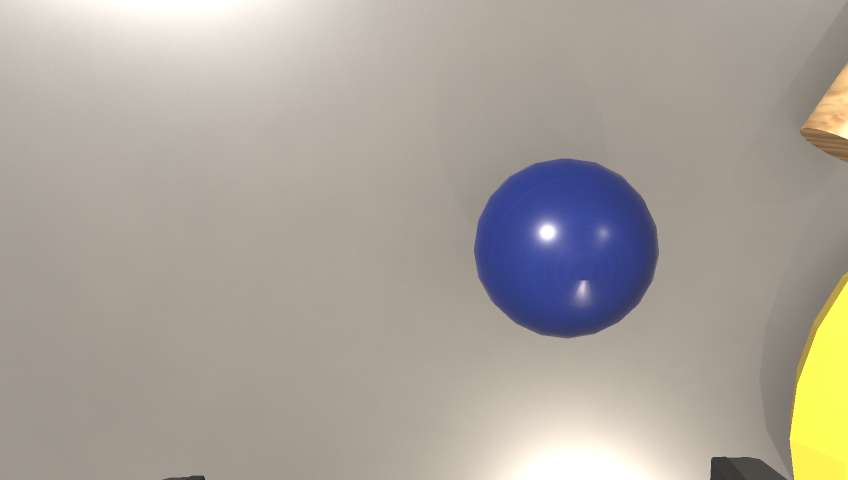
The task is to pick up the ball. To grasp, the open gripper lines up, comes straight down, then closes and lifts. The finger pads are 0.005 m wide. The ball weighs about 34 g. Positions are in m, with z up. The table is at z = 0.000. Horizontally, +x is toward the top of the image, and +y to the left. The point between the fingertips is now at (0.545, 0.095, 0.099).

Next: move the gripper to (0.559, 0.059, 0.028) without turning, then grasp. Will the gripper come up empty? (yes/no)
no
